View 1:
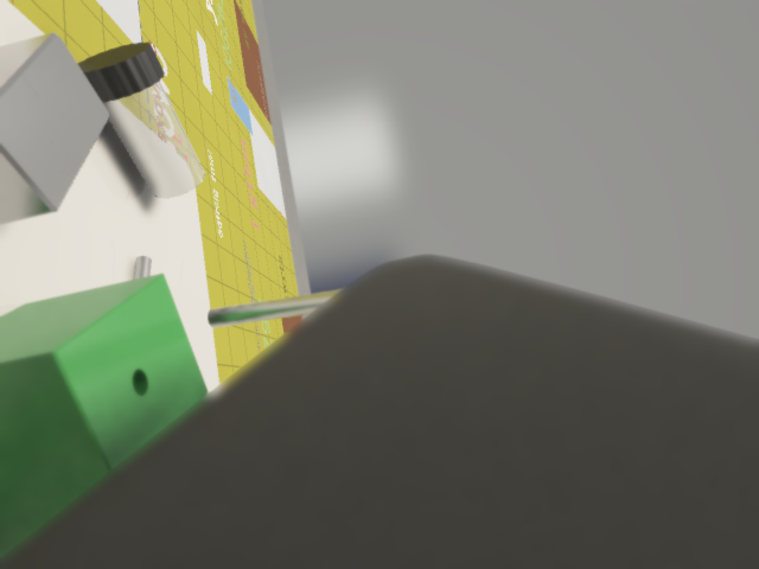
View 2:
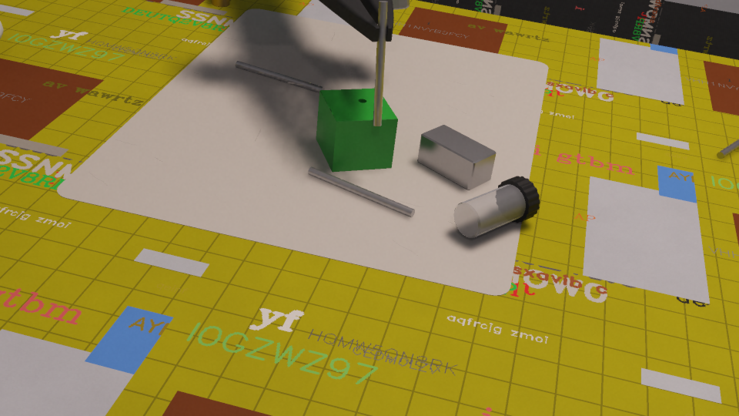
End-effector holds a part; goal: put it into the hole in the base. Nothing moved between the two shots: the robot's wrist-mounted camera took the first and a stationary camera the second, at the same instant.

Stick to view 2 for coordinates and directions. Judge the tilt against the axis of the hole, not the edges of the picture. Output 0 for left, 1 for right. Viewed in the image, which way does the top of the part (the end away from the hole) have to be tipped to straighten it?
1
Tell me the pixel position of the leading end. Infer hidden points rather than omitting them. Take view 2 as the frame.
(377, 125)
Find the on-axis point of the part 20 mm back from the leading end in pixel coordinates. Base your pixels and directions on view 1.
(281, 308)
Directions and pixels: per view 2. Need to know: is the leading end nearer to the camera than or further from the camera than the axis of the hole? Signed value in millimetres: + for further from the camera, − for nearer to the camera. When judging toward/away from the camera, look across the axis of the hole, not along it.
-35
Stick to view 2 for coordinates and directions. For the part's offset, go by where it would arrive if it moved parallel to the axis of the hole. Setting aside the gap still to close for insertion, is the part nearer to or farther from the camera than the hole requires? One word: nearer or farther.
nearer
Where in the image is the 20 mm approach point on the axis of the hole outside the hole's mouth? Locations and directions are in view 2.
(365, 71)
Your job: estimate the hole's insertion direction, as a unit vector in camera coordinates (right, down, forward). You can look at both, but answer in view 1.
[-0.98, 0.21, 0.06]
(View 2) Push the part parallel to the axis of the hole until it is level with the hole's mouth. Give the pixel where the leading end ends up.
(376, 128)
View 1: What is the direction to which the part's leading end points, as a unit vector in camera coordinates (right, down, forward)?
[-0.96, 0.15, 0.24]
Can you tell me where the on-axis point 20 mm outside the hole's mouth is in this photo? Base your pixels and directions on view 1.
(237, 362)
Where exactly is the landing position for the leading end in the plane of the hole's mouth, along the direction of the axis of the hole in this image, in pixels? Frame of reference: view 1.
(204, 320)
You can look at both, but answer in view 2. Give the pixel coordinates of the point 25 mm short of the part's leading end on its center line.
(379, 83)
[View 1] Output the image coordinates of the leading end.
(212, 318)
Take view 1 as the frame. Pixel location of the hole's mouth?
(140, 382)
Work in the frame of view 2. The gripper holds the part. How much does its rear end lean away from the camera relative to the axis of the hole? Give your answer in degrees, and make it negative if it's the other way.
10
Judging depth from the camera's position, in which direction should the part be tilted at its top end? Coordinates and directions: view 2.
Toward the camera's position
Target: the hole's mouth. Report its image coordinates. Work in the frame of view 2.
(362, 100)
